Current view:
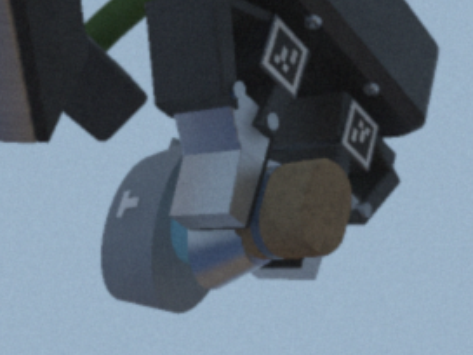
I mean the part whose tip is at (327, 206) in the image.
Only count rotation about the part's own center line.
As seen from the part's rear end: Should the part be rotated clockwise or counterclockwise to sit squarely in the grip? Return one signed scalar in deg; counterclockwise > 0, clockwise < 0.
+2.7
